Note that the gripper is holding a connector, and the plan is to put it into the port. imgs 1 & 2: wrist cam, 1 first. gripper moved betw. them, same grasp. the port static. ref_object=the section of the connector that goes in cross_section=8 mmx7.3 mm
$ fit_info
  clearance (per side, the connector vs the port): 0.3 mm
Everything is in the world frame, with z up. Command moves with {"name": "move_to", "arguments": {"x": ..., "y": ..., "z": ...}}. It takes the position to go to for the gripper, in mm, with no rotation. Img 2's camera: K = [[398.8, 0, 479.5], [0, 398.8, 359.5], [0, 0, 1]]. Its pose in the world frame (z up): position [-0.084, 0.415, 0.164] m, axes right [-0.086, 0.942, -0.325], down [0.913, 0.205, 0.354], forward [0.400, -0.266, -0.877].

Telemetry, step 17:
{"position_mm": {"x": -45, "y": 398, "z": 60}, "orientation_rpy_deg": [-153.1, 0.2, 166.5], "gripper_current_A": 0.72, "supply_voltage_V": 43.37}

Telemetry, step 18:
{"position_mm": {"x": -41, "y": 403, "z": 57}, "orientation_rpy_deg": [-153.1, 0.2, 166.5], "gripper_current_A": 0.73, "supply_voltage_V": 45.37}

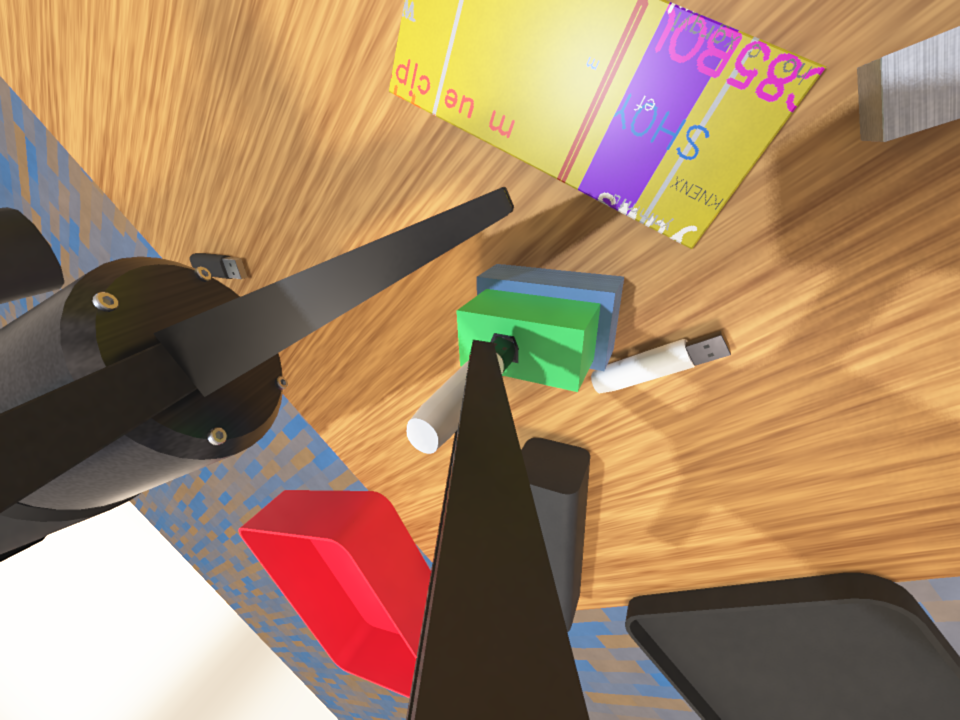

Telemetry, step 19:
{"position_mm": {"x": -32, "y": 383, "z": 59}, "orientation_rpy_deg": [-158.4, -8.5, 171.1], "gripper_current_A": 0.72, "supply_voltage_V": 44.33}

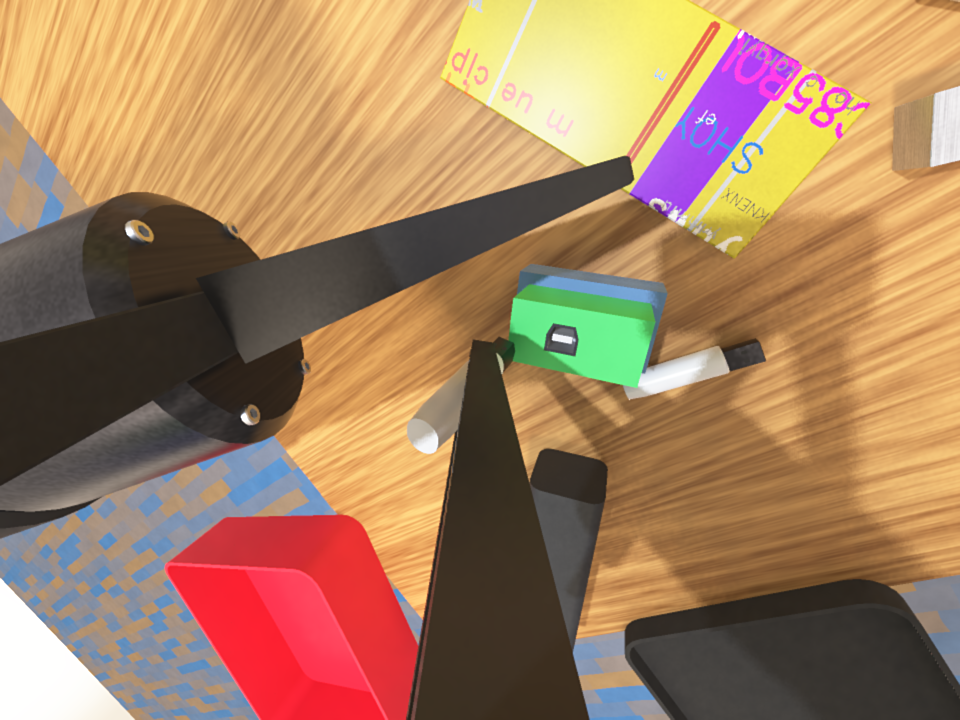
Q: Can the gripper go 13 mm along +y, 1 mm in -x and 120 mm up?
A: {"name": "move_to", "arguments": {"x": -33, "y": 396, "z": 179}}
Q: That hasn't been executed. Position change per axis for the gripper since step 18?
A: {"x": 9, "y": -20, "z": 2}
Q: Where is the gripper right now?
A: {"x": -32, "y": 383, "z": 59}
